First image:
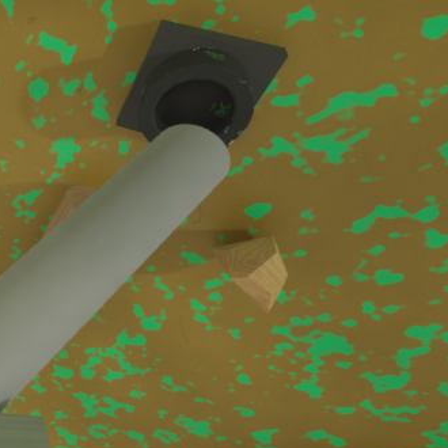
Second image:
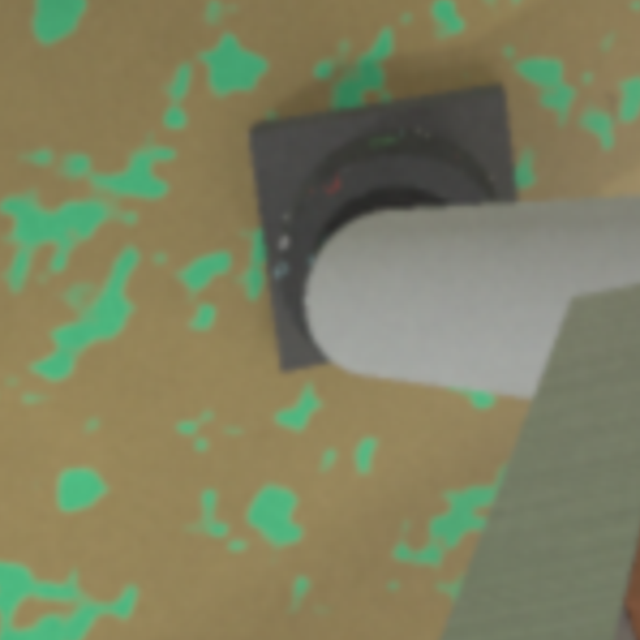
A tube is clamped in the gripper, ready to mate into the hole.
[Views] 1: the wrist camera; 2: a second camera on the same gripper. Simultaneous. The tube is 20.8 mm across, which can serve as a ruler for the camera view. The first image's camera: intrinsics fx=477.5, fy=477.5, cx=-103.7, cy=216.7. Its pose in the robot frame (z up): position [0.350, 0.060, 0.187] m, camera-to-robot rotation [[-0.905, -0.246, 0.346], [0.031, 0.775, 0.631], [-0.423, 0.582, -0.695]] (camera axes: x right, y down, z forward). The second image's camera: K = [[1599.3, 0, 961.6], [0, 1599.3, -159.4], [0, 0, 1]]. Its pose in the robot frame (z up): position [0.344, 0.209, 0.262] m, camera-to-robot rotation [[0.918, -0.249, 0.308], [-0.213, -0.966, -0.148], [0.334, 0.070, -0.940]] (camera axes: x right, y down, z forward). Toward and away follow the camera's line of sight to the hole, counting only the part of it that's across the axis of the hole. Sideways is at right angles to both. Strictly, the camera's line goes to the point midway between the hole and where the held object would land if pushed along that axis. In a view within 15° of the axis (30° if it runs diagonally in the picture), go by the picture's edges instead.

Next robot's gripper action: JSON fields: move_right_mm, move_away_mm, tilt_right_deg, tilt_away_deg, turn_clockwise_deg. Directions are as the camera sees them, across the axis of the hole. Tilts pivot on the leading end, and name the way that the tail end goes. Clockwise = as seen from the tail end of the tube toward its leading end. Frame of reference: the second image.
{"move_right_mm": 1.0, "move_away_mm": 3.1, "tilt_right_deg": -21, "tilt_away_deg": 16, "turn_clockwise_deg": 0}
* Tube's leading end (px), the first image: [190, 156]
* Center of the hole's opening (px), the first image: [193, 113]
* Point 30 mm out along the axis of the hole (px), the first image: [193, 160]
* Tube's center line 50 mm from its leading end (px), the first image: [87, 255]
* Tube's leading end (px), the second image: [387, 292]
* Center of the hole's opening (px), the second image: [395, 261]
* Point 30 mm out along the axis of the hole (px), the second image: [395, 337]
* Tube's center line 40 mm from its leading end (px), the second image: [522, 297]
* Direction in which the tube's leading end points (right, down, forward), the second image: [-0.64, 0.20, 0.74]
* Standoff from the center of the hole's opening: 22.0 mm
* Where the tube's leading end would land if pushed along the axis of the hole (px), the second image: [387, 241]
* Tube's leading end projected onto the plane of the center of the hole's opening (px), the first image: [190, 122]
